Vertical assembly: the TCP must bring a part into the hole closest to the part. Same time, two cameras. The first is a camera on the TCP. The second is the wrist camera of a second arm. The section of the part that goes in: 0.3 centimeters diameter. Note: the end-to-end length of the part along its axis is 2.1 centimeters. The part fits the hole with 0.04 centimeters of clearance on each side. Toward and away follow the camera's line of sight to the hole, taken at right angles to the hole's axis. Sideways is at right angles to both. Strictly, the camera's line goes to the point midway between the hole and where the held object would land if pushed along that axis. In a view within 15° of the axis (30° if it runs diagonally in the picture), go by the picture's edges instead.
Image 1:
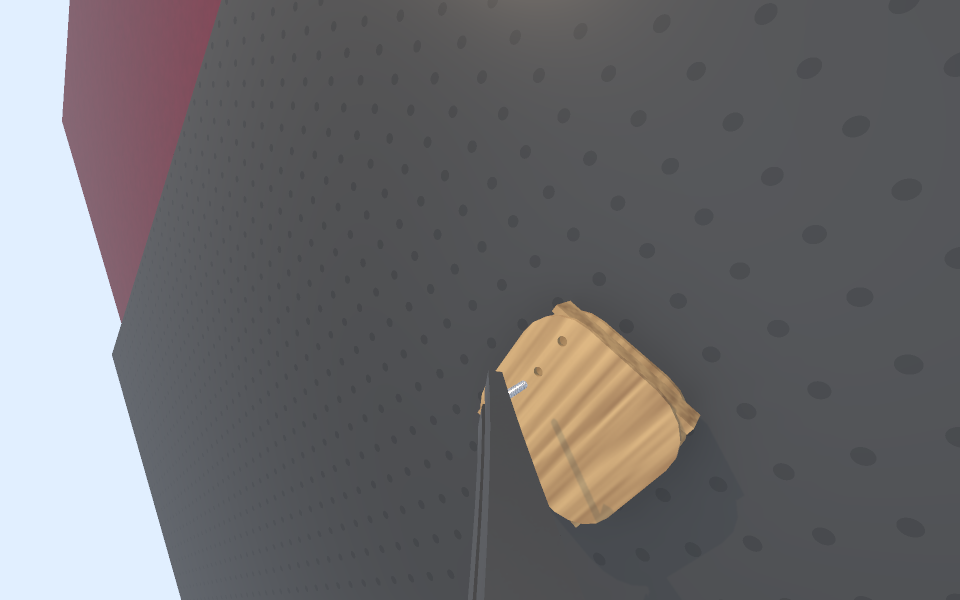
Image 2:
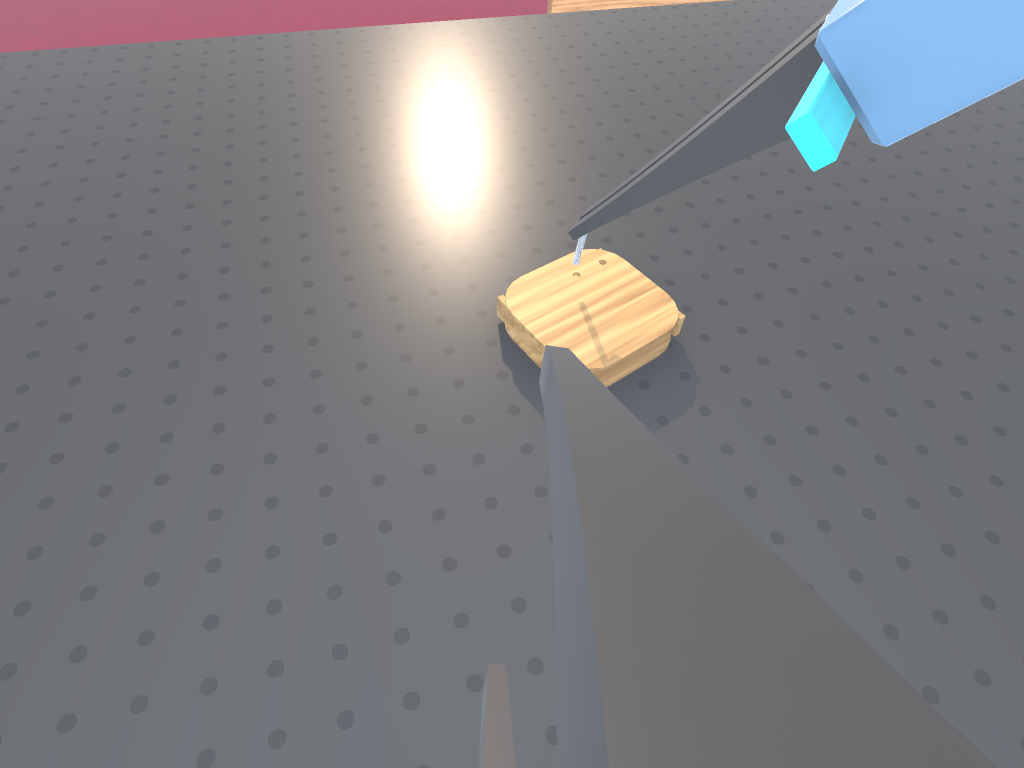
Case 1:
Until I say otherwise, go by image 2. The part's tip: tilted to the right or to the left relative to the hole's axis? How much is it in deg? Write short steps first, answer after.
Tip at (575, 263)
10 mm back along its center line: (580, 245)
If it were straight, that would be at (578, 245)
The difference has a component of 2.5 px to the right
At about 2.31 px/mm, that's 2.5 / 2.31 = 1.1 mm
Its rear end leans asin(1.1 / 10) = 6° that way, so its tip points to the left
=> 6 deg left
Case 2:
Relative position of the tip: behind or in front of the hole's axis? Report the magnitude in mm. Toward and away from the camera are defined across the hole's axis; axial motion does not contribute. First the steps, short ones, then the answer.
Image 2: tip at (575, 263), hole at (576, 274)
Image 1: tip at (523, 384), hole at (538, 371)
Let g be the gap along the axis, d the offset away from image 2's camera, and s the offset to the right in image 2
s ≈ -1.3 mm
In image 2 it looks 5.0 mm out along the axis: 0.76 g + 0.65 d = 5.0
In image 1 it looks 1.5 mm across the axis (down is positive): -0.89 d + 0.45 s = 1.5
Solving: g = 8.6 mm, d = -2.3 mm
=> 2.3 mm in front
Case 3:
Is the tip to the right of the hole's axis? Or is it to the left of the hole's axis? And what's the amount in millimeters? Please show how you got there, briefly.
Tip at (575, 263), hole at (576, 274)
Gap along the axis ≈ 8.5 mm
Pushed straight in, it lands at (573, 277)
Its miss has a component of 2.9 px to the left
Scale that way ≈ 2.19 px/mm
Offset = 2.9 / 2.19 = 1.3 mm
=> 1.3 mm left
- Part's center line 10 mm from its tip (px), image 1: (510, 392)
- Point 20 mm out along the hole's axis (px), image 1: (508, 388)
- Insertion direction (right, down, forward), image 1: [0.60, -0.12, 0.79]
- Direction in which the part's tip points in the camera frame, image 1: [0.52, -0.08, 0.85]
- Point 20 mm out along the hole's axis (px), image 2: (581, 239)
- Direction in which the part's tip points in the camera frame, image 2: [-0.14, 0.64, 0.76]
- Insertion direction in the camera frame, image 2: [-0.03, 0.63, 0.77]
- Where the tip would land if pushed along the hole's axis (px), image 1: (535, 377)
